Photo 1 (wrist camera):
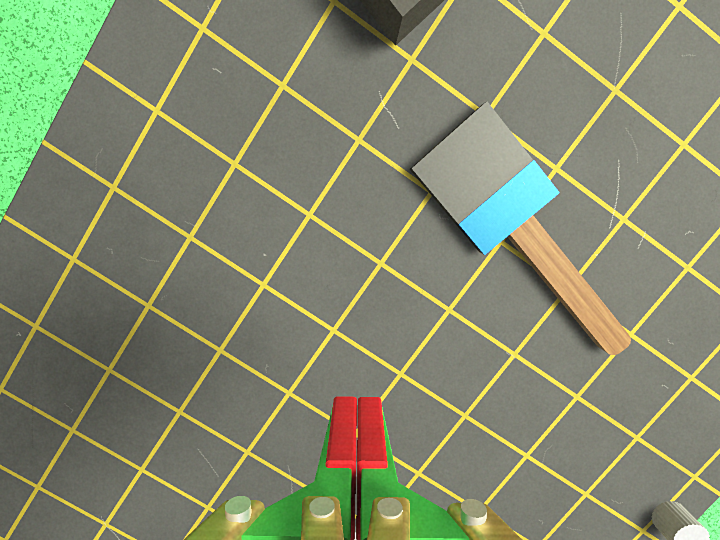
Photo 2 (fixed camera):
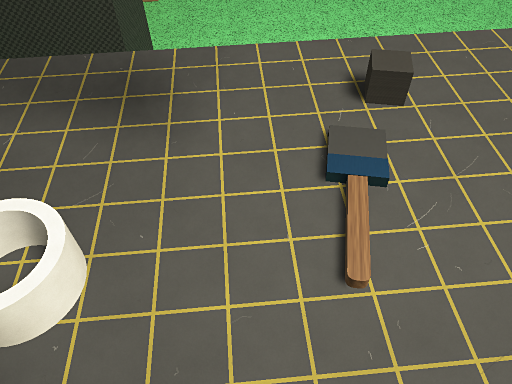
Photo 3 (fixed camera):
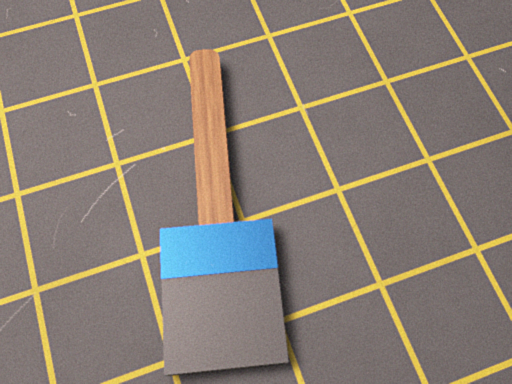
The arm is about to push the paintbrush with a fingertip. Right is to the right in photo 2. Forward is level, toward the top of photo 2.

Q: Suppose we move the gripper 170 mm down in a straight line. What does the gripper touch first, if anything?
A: The table
